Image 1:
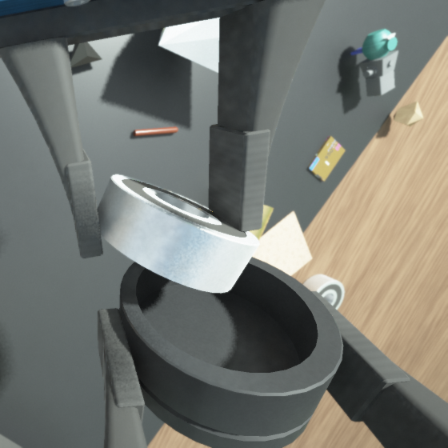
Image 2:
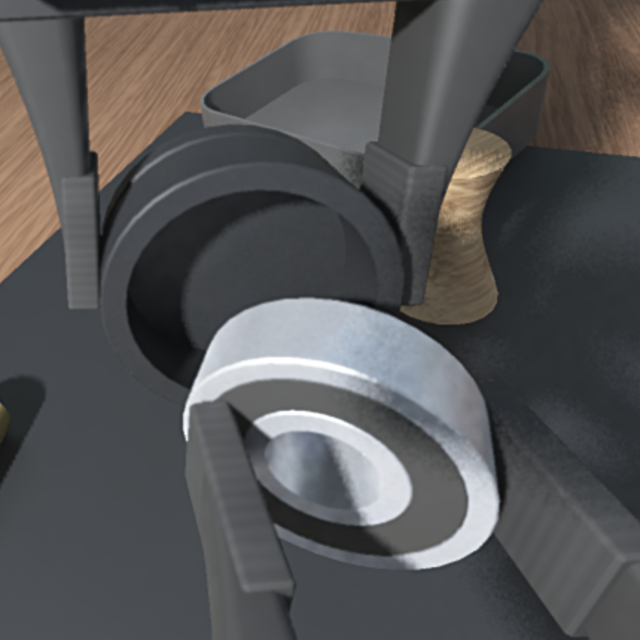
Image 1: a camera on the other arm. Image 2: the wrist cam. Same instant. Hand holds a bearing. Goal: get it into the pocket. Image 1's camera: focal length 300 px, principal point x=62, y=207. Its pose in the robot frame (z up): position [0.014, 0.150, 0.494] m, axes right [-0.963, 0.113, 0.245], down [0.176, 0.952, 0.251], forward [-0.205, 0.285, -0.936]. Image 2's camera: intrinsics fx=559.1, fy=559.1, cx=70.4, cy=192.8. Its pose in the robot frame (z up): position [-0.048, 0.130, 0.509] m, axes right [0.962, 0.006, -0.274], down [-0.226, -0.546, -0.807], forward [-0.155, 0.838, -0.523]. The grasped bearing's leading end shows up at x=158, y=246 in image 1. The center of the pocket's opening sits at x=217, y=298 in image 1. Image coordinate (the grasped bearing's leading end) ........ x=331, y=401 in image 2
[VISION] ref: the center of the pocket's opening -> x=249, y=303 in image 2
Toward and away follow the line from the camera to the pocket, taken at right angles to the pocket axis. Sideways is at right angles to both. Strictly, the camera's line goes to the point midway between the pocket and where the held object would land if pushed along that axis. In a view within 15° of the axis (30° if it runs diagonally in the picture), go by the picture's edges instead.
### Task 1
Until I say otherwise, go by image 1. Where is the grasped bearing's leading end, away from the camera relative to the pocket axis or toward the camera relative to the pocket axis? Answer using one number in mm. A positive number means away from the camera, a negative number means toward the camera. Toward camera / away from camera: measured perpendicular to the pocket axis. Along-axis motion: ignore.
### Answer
6

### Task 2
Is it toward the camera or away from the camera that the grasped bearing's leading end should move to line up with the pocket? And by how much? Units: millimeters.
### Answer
Toward, 6 mm

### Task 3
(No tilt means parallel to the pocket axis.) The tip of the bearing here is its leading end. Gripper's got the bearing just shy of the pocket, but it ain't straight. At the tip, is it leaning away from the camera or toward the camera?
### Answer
Toward

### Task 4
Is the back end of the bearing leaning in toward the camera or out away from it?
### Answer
away

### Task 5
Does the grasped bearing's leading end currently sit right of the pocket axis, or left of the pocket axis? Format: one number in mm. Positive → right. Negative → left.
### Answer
-17

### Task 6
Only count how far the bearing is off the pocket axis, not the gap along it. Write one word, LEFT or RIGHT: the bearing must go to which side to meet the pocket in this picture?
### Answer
RIGHT
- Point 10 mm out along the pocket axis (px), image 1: x=223, y=268
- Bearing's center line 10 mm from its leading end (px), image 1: x=174, y=216
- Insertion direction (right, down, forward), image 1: [0.07, 0.89, 0.45]
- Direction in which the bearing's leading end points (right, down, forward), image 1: [-0.35, 0.89, 0.30]
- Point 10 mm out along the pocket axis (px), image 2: x=264, y=339
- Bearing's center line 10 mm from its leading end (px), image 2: x=324, y=450
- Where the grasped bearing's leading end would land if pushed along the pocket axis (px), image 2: x=312, y=364
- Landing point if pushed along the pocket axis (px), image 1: x=156, y=270

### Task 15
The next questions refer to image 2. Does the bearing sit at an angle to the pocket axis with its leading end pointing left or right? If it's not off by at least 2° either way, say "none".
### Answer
Right

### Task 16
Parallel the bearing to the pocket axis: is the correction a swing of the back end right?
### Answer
Yes
